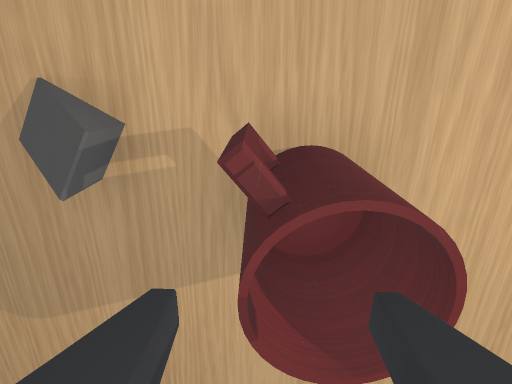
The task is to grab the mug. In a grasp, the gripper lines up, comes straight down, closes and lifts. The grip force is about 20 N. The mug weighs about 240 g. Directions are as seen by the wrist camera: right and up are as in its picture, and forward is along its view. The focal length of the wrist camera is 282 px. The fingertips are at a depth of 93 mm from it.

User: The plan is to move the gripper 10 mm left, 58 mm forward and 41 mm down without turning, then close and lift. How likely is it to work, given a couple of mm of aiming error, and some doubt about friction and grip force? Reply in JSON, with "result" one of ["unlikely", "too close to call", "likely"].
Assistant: {"result": "unlikely"}

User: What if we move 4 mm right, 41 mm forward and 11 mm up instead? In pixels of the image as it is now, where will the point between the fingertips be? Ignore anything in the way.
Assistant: (277, 250)

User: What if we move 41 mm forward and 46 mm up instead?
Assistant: (268, 177)

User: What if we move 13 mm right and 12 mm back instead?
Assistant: (322, 325)

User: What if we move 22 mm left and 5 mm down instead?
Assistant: (207, 322)
